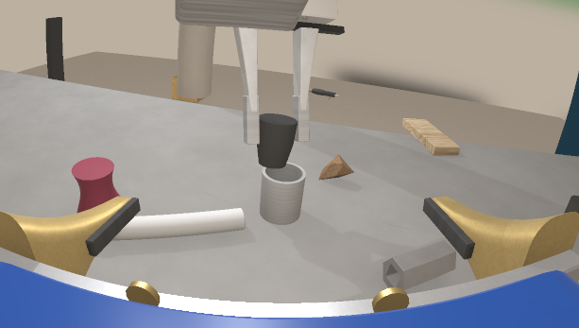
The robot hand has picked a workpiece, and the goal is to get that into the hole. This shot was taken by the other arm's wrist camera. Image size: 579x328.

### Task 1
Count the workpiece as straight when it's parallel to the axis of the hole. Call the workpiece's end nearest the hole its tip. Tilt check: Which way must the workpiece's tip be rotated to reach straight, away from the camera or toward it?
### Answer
The tip must be rotated 6° away from the camera.

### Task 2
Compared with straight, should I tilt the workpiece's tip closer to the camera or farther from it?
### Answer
Farther from the camera.

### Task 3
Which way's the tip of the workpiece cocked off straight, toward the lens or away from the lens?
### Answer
Toward

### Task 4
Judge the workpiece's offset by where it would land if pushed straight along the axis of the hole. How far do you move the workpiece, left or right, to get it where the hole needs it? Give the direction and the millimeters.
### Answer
10.2 mm right

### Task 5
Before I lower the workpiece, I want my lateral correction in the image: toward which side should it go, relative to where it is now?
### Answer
The right.

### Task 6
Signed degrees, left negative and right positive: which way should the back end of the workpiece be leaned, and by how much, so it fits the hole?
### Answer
-2°

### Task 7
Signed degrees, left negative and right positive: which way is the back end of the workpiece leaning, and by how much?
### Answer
+2°

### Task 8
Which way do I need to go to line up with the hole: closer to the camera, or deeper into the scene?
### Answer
Closer to the camera.

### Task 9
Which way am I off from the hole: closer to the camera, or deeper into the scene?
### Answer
Deeper into the scene.

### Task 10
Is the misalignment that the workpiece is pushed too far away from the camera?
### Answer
Yes
